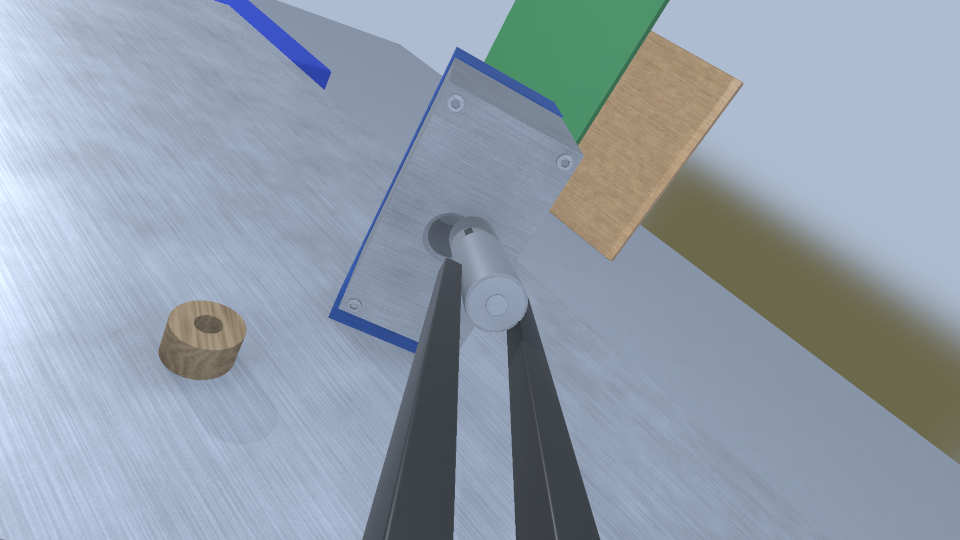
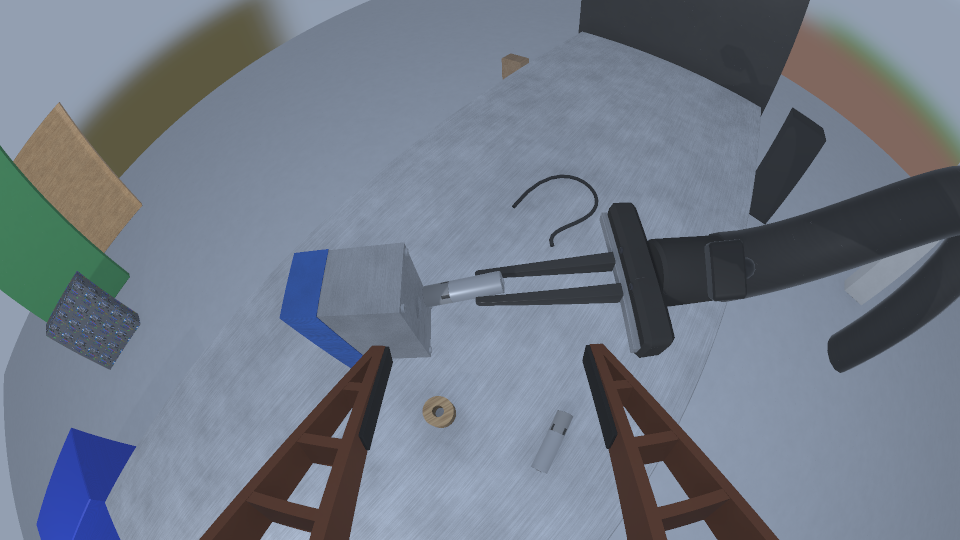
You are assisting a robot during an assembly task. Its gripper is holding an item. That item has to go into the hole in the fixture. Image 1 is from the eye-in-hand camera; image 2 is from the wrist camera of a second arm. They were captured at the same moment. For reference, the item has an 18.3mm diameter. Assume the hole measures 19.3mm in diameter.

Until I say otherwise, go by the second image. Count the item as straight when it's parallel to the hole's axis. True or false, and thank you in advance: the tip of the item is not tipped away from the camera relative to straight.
False
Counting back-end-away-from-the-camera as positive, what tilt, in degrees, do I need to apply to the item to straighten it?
9 degrees
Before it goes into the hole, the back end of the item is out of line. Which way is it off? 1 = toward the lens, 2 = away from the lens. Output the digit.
1
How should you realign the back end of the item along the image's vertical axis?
Tilt it down
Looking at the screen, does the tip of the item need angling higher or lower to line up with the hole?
Higher
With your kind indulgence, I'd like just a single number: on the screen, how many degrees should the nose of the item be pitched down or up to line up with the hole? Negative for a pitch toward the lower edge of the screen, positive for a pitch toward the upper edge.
+6°
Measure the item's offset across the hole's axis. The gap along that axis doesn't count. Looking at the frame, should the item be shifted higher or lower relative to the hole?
Lower
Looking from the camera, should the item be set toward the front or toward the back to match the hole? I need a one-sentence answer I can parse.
It should be set toward the back.
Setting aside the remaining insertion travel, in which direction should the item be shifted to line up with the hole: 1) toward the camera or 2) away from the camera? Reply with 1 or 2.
2
